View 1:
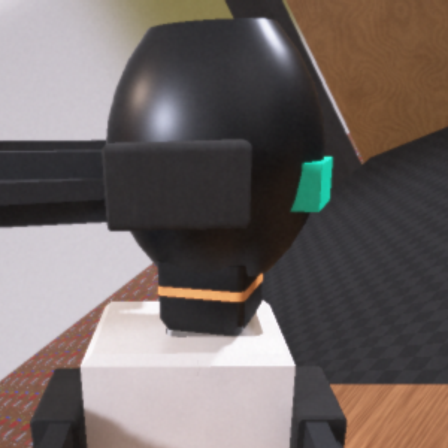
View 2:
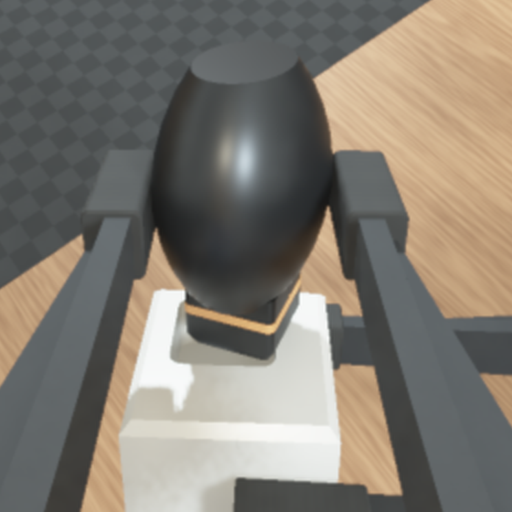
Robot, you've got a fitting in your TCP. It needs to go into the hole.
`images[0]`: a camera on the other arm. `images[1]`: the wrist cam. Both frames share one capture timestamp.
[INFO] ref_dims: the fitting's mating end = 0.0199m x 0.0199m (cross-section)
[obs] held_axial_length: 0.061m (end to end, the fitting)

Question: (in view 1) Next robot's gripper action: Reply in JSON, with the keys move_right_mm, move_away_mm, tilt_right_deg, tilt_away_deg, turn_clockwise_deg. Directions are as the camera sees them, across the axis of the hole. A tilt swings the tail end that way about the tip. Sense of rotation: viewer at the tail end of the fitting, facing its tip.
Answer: {"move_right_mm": 0.2, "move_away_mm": 4.4, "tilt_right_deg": 1, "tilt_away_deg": 0, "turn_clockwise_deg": -20}

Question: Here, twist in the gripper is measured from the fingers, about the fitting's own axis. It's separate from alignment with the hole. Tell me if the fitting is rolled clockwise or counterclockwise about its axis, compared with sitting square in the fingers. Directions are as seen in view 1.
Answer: Clockwise

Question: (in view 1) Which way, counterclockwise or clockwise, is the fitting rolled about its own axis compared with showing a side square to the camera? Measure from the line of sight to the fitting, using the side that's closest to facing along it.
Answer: Clockwise
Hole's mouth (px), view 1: (213, 320)
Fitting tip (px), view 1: (212, 321)
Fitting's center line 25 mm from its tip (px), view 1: (212, 214)
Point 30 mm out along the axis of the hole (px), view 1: (214, 194)
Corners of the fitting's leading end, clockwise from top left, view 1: (165, 329), (190, 307), (256, 313), (238, 337)
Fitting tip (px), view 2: (244, 326)
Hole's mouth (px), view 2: (224, 330)
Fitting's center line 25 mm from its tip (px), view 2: (244, 229)
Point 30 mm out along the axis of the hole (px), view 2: (223, 211)
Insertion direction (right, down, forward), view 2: [0.00, 0.91, 0.41]
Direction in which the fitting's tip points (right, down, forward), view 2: [0.00, 0.91, 0.42]
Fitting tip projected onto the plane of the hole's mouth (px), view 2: (244, 331)
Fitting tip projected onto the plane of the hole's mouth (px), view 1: (212, 326)
